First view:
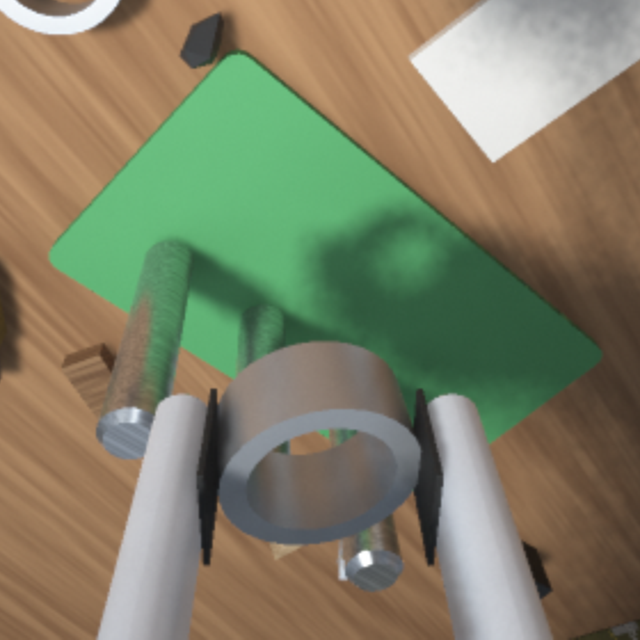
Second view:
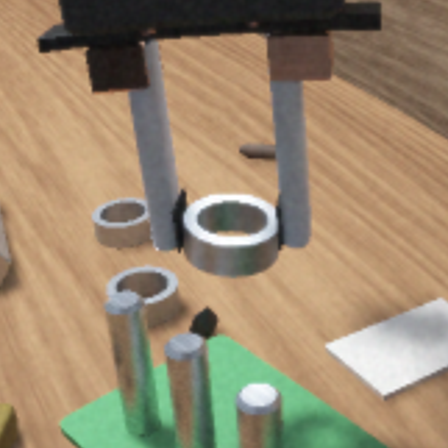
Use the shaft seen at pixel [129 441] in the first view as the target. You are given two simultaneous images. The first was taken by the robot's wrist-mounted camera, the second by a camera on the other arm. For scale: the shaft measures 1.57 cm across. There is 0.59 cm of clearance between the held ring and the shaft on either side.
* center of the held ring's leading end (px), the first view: (309, 408)
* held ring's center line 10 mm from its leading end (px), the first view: (318, 456)
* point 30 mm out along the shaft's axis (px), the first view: (95, 590)
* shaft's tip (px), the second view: (123, 299)
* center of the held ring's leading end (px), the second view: (231, 250)
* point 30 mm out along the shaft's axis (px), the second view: (113, 232)
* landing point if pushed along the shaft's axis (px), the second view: (232, 273)
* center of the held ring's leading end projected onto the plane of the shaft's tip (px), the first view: (305, 366)
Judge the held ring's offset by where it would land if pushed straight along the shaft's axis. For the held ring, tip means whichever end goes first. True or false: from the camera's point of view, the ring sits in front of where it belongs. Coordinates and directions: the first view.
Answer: True
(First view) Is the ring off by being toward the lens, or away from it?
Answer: Toward the lens, 24.2 mm.
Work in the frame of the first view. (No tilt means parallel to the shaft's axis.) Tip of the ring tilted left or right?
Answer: Left
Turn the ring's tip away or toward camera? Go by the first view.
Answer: away
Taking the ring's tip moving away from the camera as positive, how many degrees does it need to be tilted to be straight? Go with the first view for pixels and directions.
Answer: 3°
